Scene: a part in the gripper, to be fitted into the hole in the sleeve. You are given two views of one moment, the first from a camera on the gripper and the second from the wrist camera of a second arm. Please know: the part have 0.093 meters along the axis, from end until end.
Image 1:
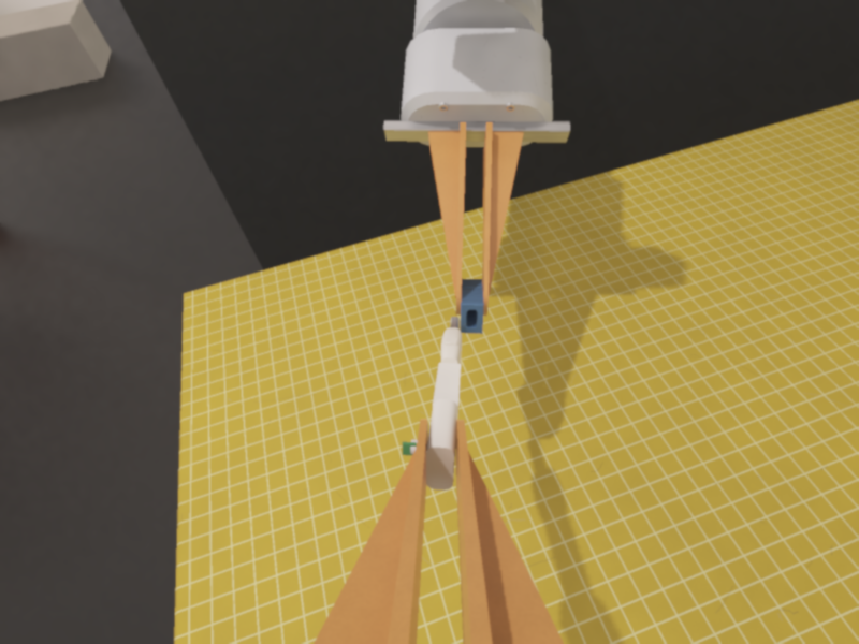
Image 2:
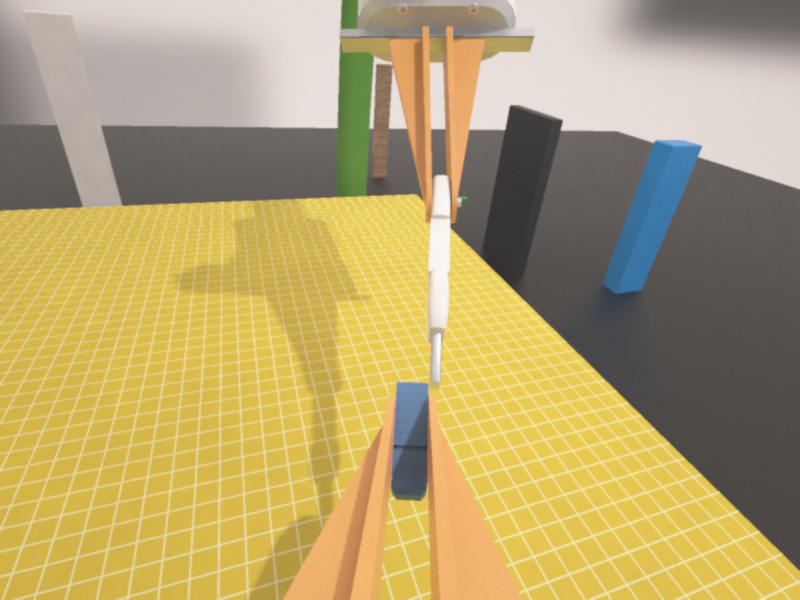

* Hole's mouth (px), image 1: (471, 319)
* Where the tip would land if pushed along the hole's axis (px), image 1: (454, 322)
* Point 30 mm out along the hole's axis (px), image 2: (415, 312)
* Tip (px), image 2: (434, 386)
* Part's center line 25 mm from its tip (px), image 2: (436, 321)
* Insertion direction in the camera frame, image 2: [-0.05, 0.85, -0.53]
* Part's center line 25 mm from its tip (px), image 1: (452, 350)
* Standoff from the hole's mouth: 2.1 mm
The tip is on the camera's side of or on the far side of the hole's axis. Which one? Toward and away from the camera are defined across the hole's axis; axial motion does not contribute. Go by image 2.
Far side
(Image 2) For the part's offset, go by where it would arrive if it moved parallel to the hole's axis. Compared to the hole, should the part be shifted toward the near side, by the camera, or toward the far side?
Toward the near side, 2.2 mm.
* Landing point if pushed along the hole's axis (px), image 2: (434, 392)
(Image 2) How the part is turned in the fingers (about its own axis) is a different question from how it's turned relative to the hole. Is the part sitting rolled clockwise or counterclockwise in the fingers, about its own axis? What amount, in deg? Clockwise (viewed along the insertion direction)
0°
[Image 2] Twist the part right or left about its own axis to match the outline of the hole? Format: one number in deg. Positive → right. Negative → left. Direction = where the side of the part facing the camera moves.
0
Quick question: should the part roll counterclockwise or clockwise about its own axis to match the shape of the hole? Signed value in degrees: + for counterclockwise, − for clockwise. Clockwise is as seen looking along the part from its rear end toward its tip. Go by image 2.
0
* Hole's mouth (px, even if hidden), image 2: (412, 389)
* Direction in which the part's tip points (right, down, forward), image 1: [0.09, -0.40, 0.91]
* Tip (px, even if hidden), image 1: (454, 324)
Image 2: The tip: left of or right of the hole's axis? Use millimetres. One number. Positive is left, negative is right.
-7.6
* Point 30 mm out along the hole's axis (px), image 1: (472, 351)
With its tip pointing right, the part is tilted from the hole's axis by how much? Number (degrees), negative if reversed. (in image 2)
-1
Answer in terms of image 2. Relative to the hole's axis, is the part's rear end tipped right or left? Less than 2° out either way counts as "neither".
neither
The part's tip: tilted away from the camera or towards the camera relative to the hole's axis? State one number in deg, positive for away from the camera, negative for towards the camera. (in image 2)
1
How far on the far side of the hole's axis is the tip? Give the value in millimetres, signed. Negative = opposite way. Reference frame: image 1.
1.8
